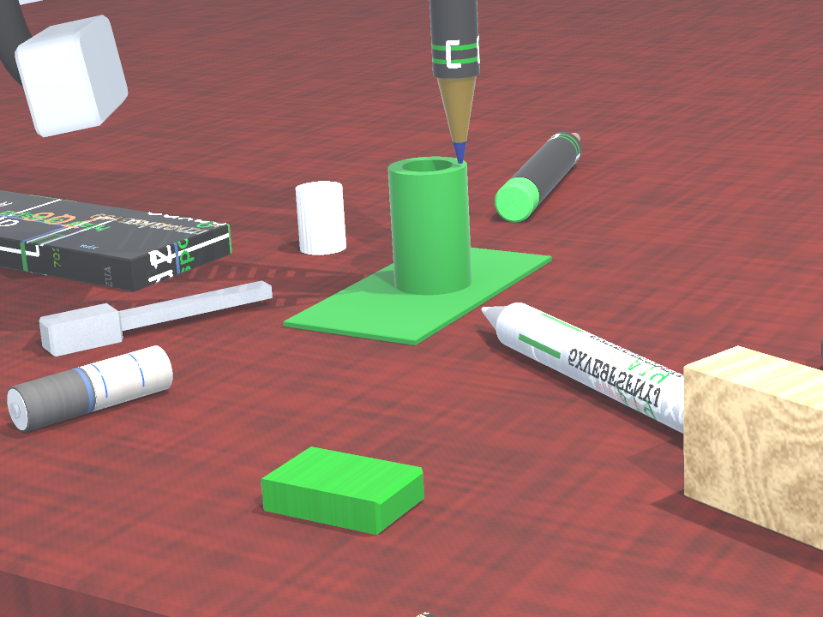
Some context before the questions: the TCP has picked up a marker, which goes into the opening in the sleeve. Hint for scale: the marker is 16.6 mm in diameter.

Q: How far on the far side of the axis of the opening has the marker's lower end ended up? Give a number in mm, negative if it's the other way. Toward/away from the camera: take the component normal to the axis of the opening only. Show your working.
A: Bottom at (460, 163), opening at (427, 165)
Gap along the axis ≈ 1.2 mm
Pushed straight in, it lands at (460, 166)
Its miss has a component of 2.5 px to the near side
Scale that way ≈ 0.64 px/mm
Offset = 2.5 / 0.64 = 3.9 mm
Final answer: -3.9
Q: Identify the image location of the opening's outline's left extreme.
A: (401, 166)
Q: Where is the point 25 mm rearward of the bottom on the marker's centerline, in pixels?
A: (457, 93)
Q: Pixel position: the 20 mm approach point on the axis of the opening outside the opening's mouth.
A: (424, 110)
